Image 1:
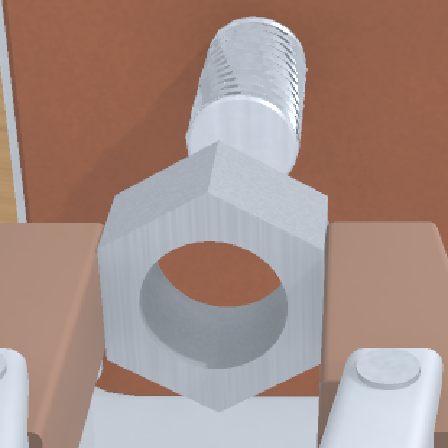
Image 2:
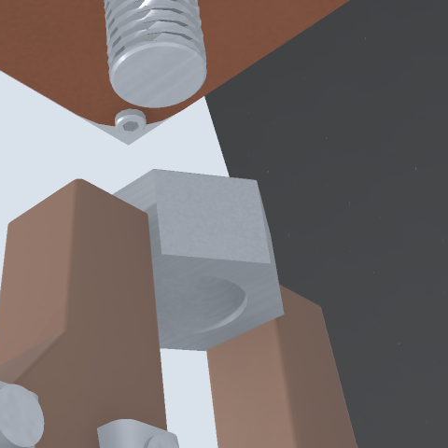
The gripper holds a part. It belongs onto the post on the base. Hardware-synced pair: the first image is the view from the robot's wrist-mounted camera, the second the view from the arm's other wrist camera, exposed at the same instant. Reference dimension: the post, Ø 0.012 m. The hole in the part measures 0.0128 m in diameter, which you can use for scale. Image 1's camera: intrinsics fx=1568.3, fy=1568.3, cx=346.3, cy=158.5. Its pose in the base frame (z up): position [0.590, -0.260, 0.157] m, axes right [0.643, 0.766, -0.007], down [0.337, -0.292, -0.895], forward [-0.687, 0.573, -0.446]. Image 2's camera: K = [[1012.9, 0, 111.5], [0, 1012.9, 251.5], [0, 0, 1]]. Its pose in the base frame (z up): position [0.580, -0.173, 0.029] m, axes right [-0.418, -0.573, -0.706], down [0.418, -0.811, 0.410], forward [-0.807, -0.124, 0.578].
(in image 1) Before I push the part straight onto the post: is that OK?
Yes. It's lined up and straight, so guide it straight on.
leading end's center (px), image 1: (224, 247)
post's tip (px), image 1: (242, 147)
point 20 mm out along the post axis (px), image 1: (226, 242)
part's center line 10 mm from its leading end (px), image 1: (213, 305)
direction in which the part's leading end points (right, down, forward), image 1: [0.02, -0.44, 0.90]
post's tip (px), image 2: (158, 78)
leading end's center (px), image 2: (175, 224)
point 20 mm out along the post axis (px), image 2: (174, 216)
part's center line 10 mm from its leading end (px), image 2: (184, 305)
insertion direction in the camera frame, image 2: [-0.06, -0.85, 0.53]
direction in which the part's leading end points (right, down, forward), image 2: [-0.06, -0.85, 0.52]
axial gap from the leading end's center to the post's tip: 21 mm
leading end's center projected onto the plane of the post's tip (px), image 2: (159, 78)
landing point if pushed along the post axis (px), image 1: (241, 147)
